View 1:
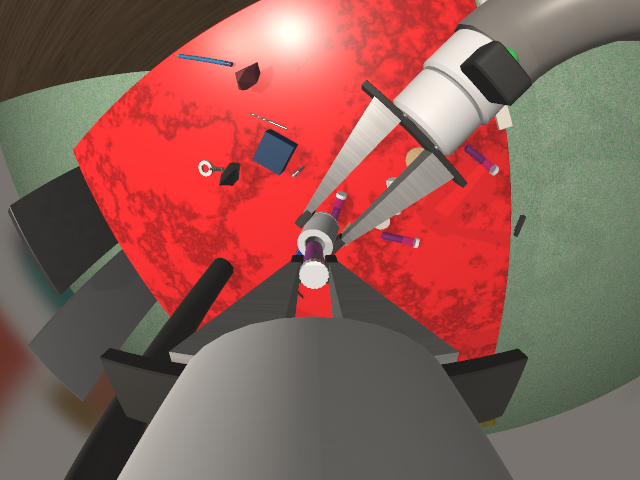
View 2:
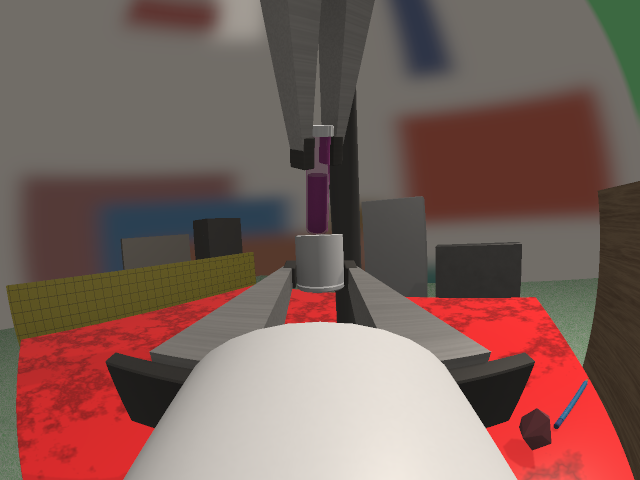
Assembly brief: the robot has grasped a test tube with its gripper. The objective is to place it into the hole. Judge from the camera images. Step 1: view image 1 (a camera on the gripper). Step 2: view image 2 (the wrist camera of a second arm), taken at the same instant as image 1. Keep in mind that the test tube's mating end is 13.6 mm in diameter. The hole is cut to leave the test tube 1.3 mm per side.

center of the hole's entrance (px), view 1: [314, 245]
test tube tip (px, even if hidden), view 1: [314, 248]
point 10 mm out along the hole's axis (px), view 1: [311, 252]
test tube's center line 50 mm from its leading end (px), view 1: [314, 268]
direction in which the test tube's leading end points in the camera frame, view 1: [-0.02, -0.18, 0.98]
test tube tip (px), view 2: [316, 230]
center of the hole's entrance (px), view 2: [318, 235]
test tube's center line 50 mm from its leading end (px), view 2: [317, 149]
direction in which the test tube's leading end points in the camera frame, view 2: [-0.02, 0.91, 0.42]
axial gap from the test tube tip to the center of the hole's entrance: 2.6 mm
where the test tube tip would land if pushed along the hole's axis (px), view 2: [317, 235]
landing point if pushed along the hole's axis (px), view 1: [314, 247]
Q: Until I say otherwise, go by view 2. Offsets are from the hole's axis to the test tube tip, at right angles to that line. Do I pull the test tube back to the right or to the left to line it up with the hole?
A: right
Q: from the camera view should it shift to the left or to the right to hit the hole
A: to the right
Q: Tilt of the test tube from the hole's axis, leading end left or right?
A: left
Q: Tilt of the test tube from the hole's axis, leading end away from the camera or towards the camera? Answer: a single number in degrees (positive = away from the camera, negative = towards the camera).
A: 24
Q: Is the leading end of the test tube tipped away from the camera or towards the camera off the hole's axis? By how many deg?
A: away, 24 deg
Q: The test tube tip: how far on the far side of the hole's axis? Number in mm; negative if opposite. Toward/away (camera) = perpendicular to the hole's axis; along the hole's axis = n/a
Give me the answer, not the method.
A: 1.3
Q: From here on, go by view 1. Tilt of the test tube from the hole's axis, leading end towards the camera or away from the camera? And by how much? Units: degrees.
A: away, 23 deg
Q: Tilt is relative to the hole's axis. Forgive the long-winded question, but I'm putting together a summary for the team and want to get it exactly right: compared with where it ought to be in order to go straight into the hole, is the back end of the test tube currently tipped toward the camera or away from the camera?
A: Toward
